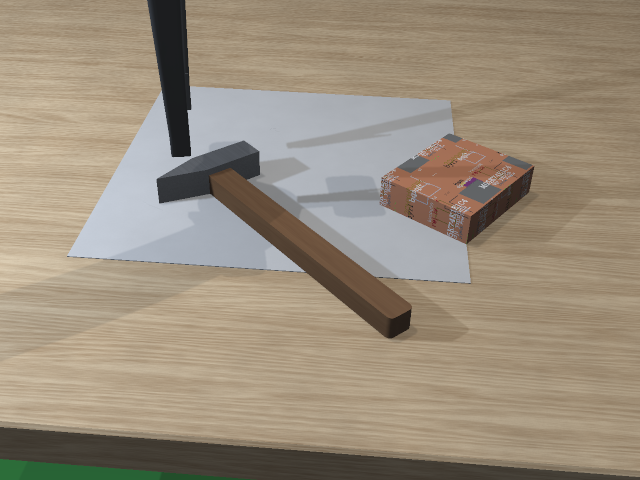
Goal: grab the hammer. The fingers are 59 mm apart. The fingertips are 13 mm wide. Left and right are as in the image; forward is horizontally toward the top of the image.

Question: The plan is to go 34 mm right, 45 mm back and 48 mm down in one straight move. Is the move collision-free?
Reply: No
